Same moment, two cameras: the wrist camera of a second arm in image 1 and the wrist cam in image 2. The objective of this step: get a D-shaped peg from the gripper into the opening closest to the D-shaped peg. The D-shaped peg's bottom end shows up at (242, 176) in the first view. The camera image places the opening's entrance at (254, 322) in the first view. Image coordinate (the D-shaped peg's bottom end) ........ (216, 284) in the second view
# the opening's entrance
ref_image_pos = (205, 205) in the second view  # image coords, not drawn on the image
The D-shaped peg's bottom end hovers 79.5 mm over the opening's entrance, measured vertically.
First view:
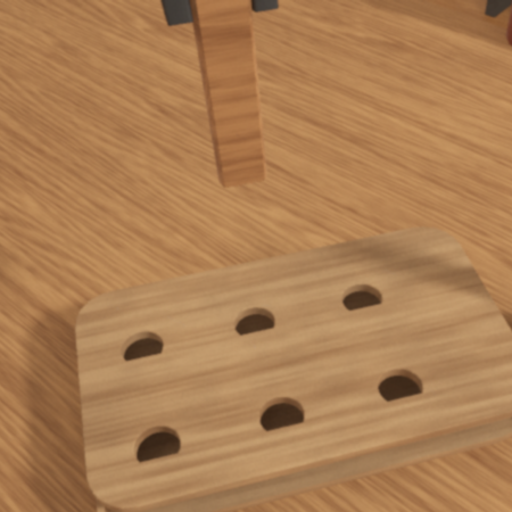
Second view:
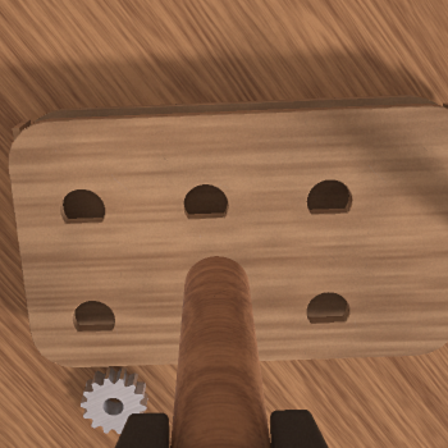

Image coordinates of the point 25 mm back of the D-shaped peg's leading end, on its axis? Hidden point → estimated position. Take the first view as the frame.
(235, 119)

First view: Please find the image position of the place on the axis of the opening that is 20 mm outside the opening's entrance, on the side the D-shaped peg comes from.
(250, 294)

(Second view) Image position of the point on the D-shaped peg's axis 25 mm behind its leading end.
(217, 334)

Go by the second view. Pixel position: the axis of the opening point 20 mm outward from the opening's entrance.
(205, 224)

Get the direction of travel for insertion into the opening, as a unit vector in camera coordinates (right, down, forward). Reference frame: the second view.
[0.00, -0.25, 0.97]

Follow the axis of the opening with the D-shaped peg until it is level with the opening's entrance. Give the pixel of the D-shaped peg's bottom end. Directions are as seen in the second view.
(213, 192)

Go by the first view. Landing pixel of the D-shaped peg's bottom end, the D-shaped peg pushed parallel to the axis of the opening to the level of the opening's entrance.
(258, 311)

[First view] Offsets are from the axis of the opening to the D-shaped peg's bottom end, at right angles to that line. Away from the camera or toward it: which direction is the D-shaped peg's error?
Away from the camera.

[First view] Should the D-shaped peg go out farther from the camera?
No

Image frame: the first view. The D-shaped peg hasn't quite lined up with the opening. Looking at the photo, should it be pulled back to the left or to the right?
It should be pulled back to the left.

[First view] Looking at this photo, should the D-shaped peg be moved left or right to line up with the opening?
It should be moved left.

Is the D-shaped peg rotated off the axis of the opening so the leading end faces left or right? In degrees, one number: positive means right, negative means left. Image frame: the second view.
0

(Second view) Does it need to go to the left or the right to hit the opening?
left

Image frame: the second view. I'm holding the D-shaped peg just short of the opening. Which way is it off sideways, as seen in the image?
Right.
